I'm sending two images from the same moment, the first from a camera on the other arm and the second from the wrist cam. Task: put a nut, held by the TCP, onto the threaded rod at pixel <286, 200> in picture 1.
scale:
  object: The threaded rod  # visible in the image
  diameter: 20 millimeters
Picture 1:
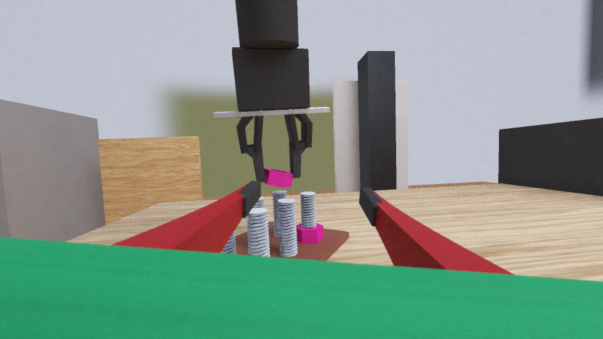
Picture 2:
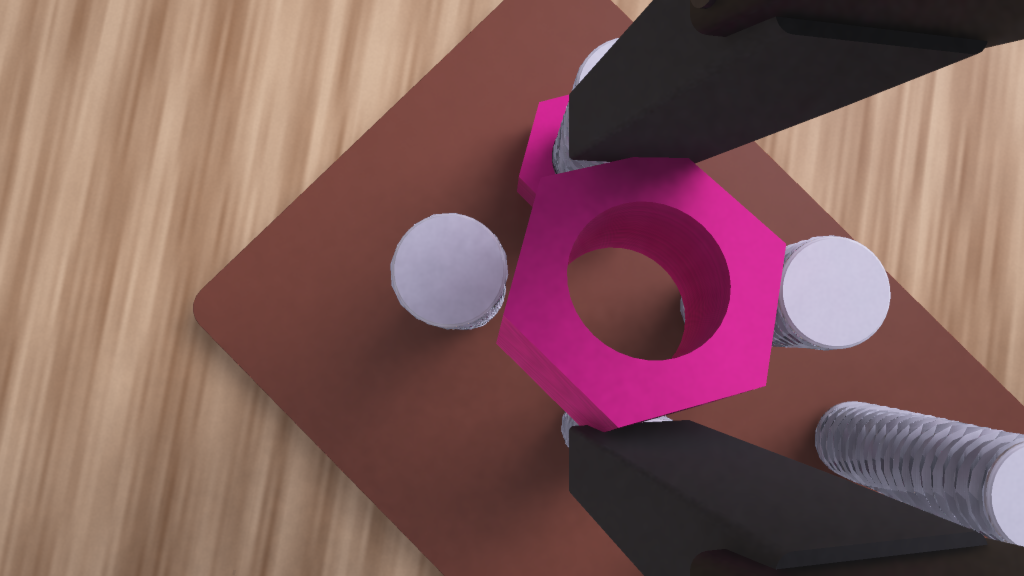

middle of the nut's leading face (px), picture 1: (276, 184)
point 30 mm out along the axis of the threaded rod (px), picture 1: (285, 172)
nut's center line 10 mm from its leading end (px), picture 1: (278, 176)
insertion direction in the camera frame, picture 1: [0.04, 1.00, 0.06]
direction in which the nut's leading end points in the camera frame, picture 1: [-0.19, 0.98, 0.06]
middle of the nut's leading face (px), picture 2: (617, 312)
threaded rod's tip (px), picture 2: (836, 292)
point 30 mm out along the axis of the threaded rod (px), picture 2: (963, 277)
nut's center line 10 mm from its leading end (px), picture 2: (634, 293)
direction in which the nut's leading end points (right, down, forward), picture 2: [-0.07, 0.28, 0.96]
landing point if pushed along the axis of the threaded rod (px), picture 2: (603, 314)
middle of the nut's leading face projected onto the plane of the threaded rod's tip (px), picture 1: (277, 194)
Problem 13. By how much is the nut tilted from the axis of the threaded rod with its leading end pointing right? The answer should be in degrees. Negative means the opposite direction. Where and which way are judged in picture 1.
-13
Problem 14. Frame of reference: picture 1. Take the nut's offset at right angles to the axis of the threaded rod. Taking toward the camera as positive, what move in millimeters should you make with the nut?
38 mm
